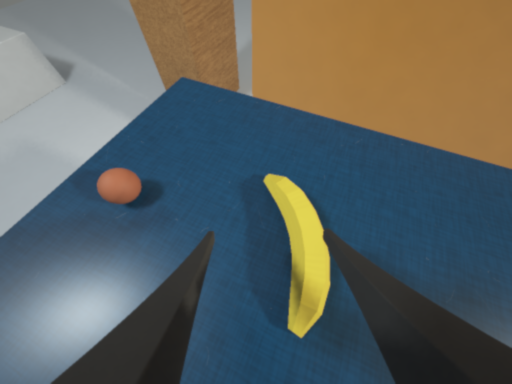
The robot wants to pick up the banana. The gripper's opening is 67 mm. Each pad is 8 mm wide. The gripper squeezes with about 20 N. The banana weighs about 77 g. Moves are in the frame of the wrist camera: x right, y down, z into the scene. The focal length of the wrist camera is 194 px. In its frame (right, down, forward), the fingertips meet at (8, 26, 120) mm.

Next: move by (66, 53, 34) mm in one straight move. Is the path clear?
No.
